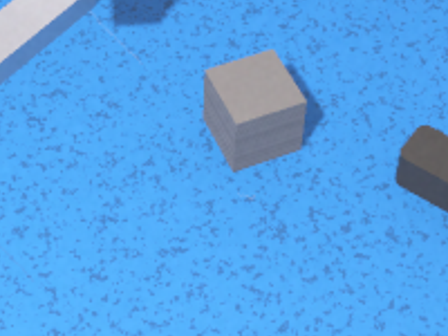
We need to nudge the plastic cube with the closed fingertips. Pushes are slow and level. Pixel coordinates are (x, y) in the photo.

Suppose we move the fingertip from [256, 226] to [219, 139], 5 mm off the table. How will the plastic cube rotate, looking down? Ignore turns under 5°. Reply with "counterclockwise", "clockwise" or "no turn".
clockwise

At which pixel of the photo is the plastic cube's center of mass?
[253, 110]

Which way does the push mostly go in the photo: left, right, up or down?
up
